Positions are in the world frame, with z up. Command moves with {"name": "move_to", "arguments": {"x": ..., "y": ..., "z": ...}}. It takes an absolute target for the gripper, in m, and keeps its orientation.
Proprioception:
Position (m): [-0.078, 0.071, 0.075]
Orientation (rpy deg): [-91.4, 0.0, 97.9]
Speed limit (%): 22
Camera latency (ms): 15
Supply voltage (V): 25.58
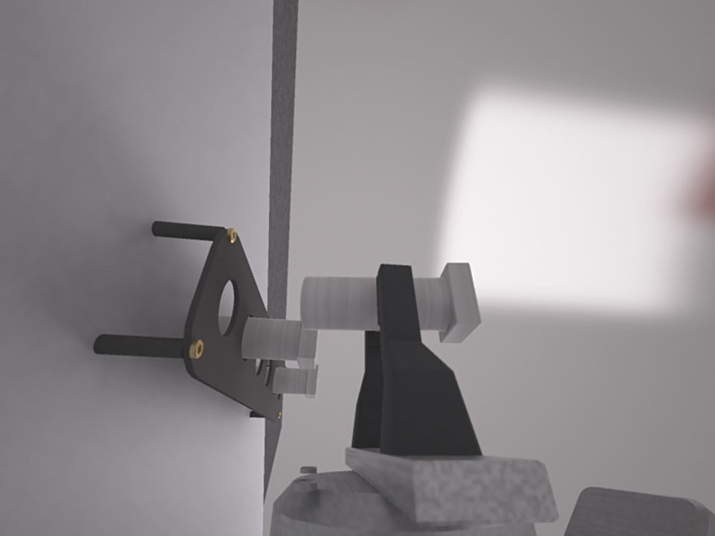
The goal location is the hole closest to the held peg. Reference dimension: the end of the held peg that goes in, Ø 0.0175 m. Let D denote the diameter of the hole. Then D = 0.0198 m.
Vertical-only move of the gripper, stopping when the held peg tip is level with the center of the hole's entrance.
{"name": "move_to", "arguments": {"x": -0.078, "y": 0.071, "z": 0.049}}

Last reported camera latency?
15 ms
